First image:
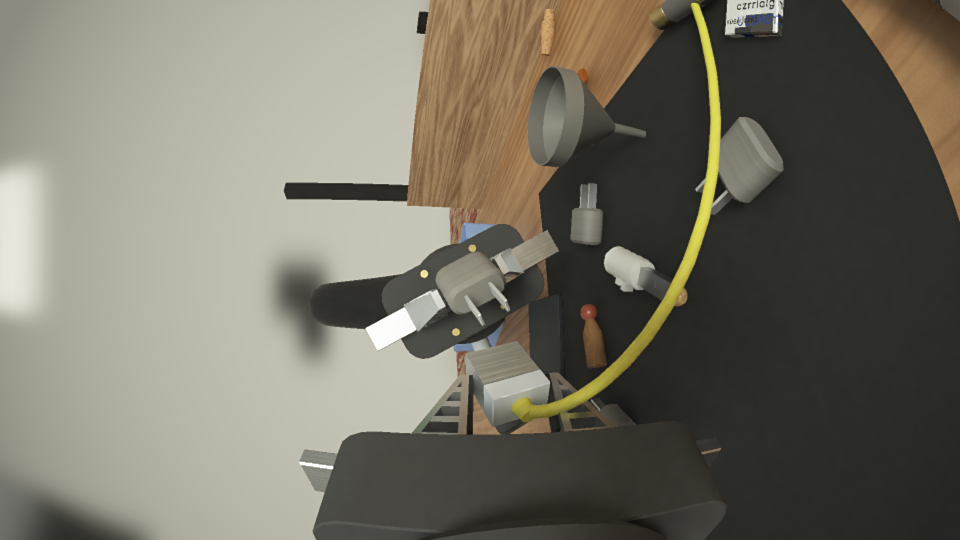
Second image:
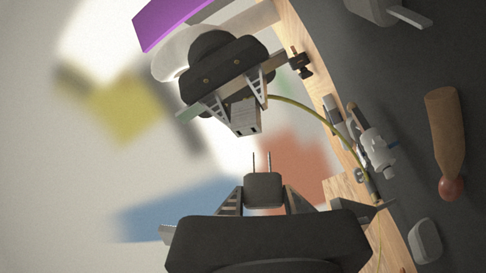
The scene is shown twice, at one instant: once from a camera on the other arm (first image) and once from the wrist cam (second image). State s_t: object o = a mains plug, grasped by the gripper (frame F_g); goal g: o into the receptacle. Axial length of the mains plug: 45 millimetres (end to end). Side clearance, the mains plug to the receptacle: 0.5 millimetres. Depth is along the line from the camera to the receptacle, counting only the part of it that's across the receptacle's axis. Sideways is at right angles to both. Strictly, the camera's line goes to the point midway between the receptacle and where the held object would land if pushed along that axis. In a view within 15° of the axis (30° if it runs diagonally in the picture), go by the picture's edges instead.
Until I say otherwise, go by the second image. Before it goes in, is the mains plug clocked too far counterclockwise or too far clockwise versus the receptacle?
clockwise
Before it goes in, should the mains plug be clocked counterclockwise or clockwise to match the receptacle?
counterclockwise
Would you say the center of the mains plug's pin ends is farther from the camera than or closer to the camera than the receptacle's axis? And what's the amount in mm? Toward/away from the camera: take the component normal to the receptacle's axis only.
9.1 mm farther
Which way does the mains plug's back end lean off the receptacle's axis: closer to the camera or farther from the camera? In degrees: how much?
1 degree farther
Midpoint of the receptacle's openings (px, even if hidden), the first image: (491, 361)
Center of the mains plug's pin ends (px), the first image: (494, 313)
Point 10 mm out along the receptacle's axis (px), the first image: (482, 347)
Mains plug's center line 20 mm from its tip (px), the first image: (478, 292)
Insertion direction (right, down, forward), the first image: [0.36, 0.39, -0.85]
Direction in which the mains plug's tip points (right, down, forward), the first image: [0.36, 0.40, -0.85]
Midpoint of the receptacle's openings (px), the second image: (246, 131)
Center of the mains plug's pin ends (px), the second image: (261, 153)
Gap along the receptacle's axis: 15.4 mm
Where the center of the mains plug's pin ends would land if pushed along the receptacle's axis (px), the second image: (260, 136)
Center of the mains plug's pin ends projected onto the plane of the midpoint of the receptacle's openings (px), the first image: (509, 331)
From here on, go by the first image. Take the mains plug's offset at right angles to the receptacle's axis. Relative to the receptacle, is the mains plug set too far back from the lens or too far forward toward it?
Too far forward toward the lens, 7.0 mm.
